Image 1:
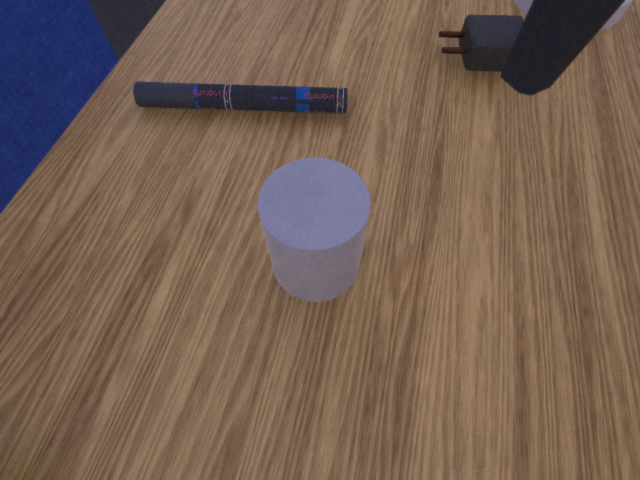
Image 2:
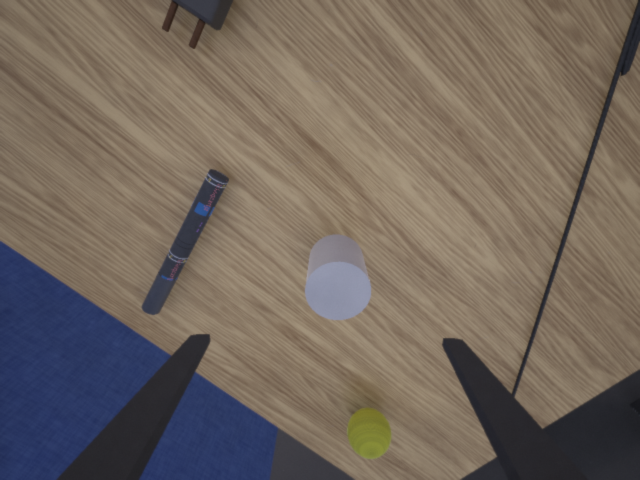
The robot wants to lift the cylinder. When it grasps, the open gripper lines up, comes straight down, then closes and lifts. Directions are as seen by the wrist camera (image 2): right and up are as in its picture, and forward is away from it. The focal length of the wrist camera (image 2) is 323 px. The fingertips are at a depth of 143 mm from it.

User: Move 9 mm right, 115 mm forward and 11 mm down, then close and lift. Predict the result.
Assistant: The fingers miss it, and close on air.
